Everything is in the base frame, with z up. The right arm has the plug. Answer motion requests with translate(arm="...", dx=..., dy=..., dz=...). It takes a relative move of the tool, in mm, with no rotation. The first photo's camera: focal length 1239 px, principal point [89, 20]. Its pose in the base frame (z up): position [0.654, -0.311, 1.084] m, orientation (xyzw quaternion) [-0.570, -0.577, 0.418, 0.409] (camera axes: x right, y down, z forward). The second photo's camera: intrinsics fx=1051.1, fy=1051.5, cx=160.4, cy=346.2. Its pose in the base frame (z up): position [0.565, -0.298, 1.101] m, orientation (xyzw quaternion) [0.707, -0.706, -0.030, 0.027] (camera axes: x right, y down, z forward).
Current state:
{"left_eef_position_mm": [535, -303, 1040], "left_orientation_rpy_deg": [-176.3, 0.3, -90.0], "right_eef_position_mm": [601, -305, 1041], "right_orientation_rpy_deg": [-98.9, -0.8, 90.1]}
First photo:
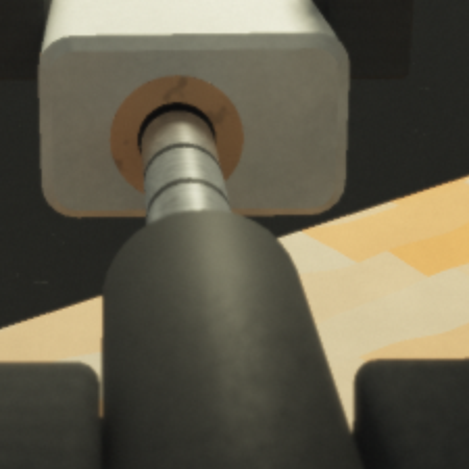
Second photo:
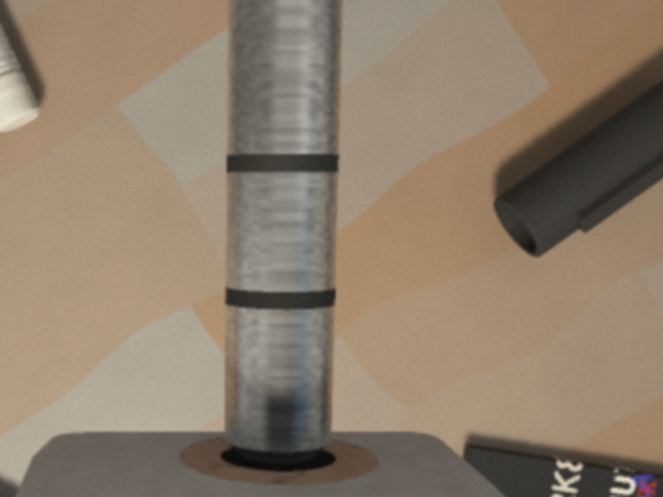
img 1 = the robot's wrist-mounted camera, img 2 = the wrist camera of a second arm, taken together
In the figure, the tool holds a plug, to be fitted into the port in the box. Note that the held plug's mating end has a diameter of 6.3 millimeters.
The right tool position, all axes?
[601, -305, 1041]

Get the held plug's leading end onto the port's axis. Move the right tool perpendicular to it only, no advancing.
translate(arm="right", dx=0, dy=0, dz=0)
